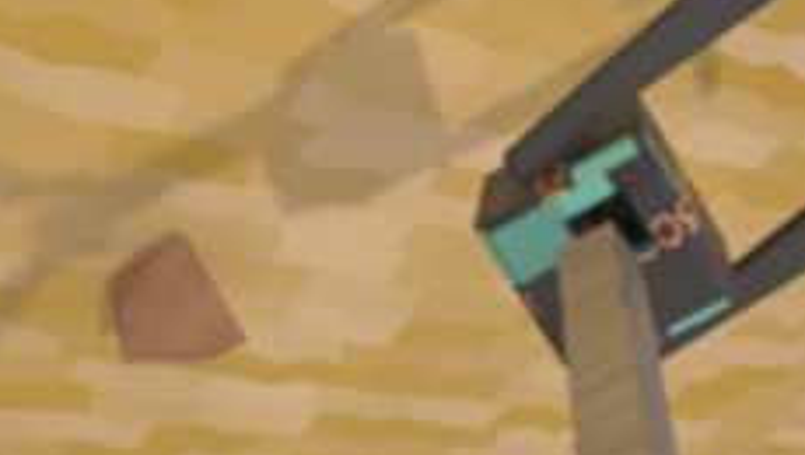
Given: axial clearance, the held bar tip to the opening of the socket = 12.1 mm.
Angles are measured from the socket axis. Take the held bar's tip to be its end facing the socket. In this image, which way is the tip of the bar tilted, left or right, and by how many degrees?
Left, 3 degrees
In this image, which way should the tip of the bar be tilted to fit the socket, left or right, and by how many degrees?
Right, 3 degrees
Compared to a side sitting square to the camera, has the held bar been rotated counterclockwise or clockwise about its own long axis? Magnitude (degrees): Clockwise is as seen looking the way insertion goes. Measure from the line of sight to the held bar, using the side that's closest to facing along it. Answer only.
23 degrees counterclockwise
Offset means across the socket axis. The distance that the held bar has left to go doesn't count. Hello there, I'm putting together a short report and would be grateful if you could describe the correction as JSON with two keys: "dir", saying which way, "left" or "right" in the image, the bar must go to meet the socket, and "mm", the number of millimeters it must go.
{"dir": "right", "mm": 1.7}
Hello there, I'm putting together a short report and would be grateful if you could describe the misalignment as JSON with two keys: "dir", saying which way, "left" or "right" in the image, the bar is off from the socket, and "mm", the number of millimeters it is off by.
{"dir": "left", "mm": 1.7}
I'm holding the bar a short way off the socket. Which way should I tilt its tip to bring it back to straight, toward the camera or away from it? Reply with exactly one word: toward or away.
away
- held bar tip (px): (599, 259)
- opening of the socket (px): (608, 233)
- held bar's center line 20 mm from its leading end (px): (609, 329)
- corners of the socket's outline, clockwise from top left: (559, 221), (621, 187), (657, 245), (595, 278)
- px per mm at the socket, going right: 6.1
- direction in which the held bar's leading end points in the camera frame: [-0.04, -0.45, 0.89]
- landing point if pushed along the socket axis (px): (598, 232)
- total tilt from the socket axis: 9 degrees
